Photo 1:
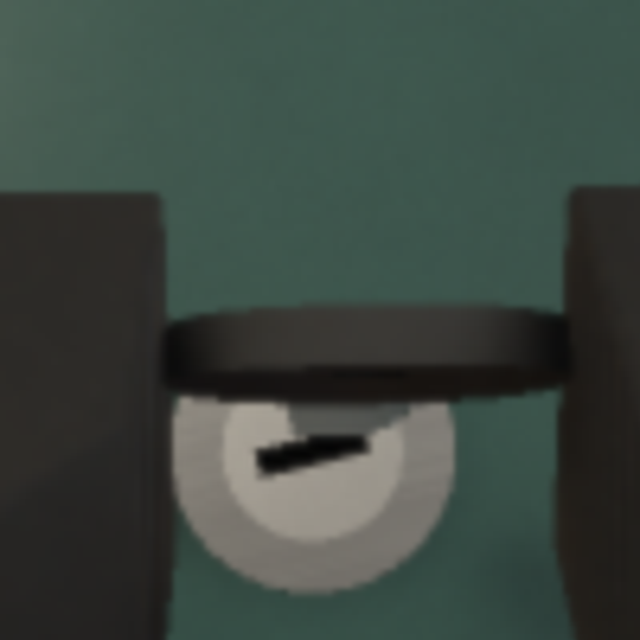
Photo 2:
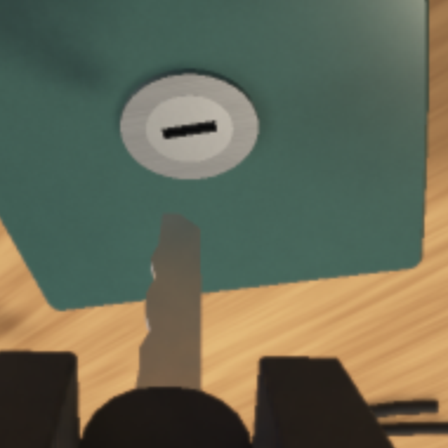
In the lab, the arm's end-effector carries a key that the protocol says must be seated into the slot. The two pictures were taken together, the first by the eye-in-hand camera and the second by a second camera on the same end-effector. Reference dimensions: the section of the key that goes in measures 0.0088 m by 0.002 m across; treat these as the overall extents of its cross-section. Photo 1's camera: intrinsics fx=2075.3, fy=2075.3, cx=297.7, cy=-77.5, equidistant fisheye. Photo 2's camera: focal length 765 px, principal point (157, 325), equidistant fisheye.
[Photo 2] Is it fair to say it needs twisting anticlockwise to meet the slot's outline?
Yes
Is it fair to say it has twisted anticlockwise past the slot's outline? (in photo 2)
No
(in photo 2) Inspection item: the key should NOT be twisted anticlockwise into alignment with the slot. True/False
False
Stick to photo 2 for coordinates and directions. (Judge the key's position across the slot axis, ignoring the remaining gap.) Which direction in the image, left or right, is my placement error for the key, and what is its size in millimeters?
Left, 3 mm
